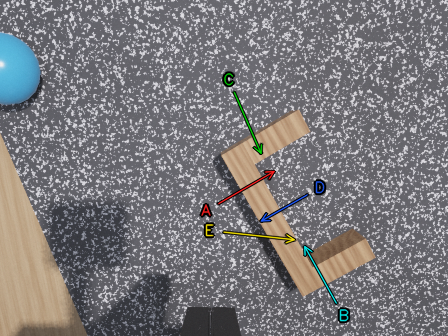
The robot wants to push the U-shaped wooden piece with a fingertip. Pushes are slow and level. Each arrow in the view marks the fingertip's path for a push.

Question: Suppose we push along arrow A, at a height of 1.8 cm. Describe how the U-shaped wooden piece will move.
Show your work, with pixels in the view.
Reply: The push goes from (218, 203) to (274, 171).
In the view, it goes mostly right.
The center of mass is at (286, 210).
The push's line passes above the center of mass.
Pushing right, above the center of mass, turns it clockwise.
Answer: It slides, and turns clockwise by about 25° (seen from above).
